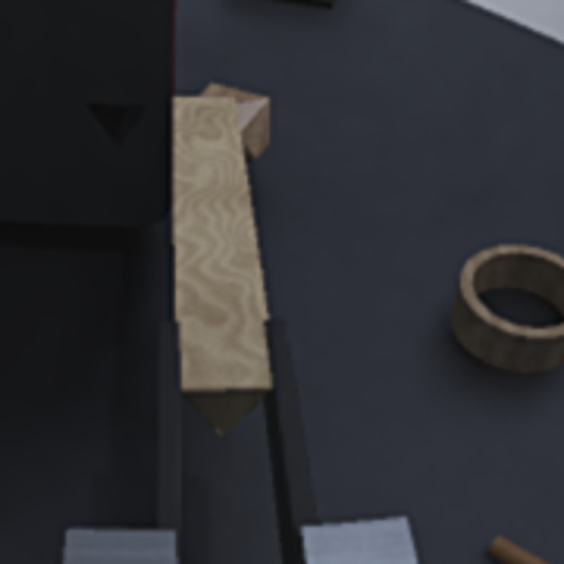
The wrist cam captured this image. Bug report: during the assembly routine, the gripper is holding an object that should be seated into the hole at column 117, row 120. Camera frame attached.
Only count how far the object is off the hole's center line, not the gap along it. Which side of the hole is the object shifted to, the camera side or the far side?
The camera side, 4 mm.
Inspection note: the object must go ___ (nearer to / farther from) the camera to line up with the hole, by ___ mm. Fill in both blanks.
Farther from, 4 mm
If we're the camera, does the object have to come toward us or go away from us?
away from us
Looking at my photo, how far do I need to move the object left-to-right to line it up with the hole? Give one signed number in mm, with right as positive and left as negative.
-22 mm
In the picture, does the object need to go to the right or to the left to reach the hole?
It needs to go to the left.
